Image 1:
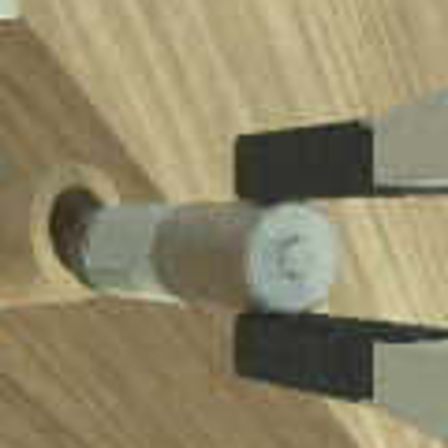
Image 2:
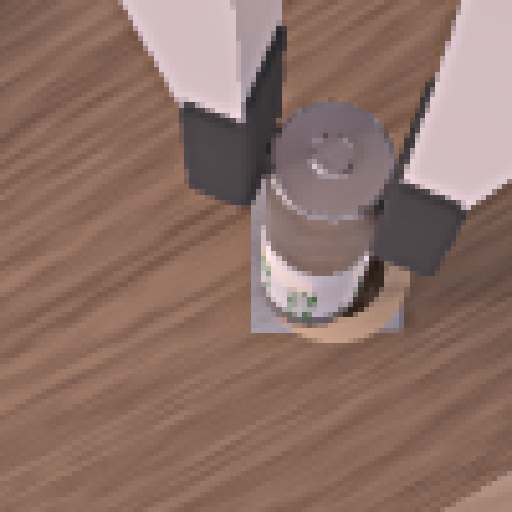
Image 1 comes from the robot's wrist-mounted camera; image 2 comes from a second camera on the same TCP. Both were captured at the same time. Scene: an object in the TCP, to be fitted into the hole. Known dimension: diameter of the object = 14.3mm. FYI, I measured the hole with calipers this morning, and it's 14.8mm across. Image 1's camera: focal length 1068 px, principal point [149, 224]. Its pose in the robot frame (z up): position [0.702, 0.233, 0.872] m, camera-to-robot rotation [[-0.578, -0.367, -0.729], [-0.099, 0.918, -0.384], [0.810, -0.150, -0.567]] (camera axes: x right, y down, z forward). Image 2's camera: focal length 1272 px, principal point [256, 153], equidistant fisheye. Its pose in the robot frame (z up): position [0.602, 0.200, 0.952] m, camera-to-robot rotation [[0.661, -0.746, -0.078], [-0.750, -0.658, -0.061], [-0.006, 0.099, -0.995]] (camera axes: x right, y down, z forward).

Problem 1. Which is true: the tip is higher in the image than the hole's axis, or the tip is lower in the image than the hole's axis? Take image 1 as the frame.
lower
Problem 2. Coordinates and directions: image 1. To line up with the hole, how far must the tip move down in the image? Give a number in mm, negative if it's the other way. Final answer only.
-4
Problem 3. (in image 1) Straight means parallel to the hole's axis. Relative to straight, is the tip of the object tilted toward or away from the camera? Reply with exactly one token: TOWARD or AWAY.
AWAY
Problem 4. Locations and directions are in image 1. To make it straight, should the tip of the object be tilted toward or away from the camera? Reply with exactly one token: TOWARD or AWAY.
TOWARD
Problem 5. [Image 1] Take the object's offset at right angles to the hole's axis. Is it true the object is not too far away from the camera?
No
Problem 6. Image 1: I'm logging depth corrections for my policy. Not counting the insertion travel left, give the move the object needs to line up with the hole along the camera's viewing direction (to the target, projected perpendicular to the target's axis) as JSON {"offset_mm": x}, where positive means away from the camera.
{"offset_mm": -2}
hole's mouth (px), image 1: [81, 230]
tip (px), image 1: [105, 249]
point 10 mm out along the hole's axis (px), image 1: [127, 223]
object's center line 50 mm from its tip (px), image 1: [294, 257]
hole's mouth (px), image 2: [336, 269]
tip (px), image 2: [309, 280]
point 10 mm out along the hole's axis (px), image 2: [340, 275]
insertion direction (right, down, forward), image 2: [0.01, 0.01, 1.00]
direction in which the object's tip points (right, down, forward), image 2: [-0.01, 0.36, 0.93]
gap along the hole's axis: 2 mm
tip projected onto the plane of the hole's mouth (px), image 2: [308, 278]
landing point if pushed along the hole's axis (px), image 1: [94, 250]
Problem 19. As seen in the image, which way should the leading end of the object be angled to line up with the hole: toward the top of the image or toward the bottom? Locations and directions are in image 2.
top
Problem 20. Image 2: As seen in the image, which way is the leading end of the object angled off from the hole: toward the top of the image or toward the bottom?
bottom
